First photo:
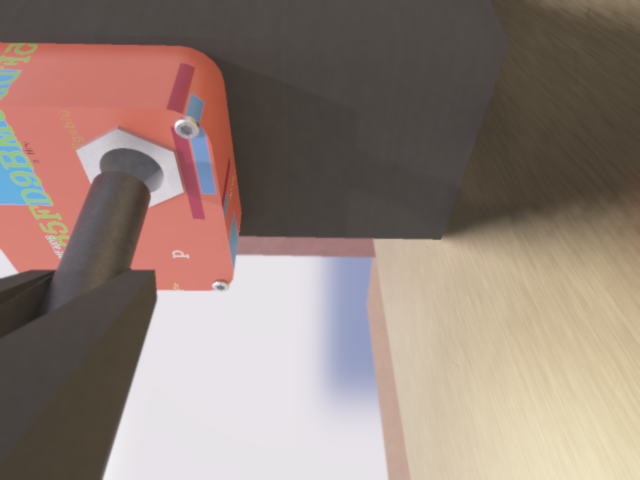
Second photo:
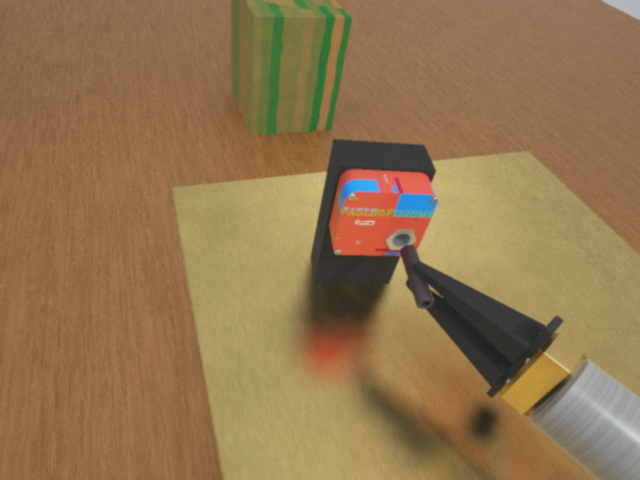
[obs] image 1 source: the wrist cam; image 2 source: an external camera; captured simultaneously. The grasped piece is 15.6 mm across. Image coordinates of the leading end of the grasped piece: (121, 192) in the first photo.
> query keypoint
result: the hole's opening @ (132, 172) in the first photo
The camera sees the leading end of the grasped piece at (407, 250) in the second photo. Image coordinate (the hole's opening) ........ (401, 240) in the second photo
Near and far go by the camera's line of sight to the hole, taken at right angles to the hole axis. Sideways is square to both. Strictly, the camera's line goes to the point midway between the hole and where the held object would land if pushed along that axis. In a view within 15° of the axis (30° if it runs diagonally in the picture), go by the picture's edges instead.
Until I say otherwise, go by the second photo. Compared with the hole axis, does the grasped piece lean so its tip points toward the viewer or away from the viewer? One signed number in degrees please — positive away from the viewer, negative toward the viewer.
0

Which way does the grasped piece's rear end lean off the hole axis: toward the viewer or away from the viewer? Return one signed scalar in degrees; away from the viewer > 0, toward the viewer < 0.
0

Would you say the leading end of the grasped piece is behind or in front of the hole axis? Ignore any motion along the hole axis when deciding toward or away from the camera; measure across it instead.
Behind
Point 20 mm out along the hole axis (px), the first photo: (115, 223)
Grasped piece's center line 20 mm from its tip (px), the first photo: (101, 249)
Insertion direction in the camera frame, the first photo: [0.01, -0.78, 0.63]
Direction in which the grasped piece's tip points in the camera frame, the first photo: [0.02, -0.78, 0.63]
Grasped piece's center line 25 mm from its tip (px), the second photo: (414, 270)
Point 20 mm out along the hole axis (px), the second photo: (406, 255)
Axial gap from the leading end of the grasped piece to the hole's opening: 11.9 mm
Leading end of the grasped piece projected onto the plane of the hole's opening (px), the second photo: (404, 241)
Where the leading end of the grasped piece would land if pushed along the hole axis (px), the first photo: (131, 162)
